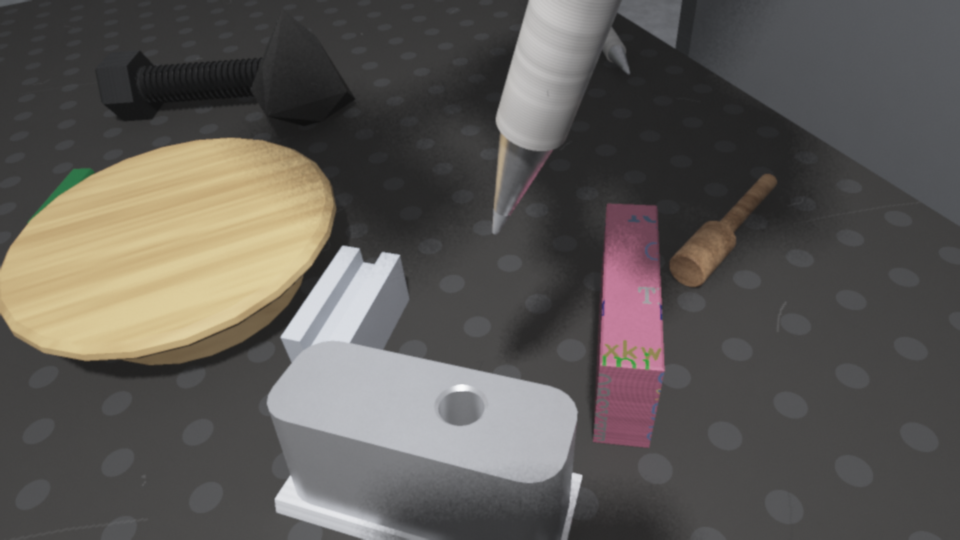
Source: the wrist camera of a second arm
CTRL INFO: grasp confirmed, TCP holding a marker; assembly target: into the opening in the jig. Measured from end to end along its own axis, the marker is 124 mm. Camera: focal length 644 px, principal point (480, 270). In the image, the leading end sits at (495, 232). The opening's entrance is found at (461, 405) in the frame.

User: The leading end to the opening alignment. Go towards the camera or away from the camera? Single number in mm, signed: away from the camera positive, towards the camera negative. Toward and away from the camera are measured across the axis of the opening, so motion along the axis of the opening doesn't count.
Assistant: 11.7
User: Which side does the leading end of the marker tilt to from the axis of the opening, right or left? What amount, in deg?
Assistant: 13° left
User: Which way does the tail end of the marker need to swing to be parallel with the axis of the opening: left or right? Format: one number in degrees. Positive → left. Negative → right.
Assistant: 13
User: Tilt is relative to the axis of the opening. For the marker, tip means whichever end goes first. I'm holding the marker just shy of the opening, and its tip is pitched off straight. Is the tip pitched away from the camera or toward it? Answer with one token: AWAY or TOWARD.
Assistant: AWAY
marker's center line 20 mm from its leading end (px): (523, 148)
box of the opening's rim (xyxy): [438, 388, 484, 423]
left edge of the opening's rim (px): (438, 406)
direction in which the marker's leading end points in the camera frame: [-0.20, 0.60, 0.77]
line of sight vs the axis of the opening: 42°
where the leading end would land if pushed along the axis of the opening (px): (499, 441)
